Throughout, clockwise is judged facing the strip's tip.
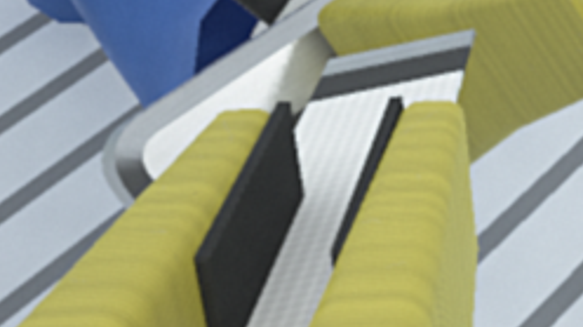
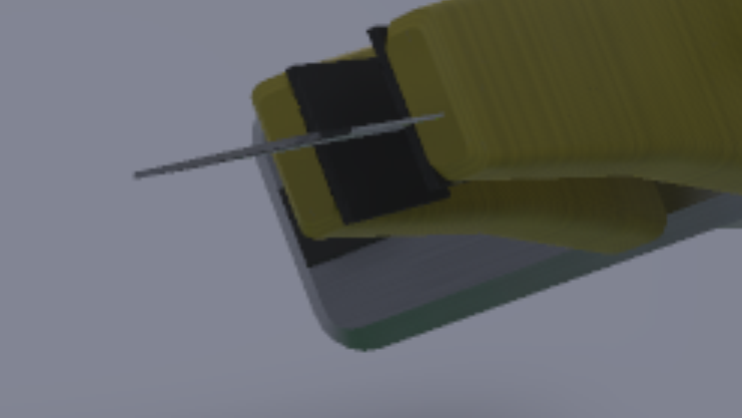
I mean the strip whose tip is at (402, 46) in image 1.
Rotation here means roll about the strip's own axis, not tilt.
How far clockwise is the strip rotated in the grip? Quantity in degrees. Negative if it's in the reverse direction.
10

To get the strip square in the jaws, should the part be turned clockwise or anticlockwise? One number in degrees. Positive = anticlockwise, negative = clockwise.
10
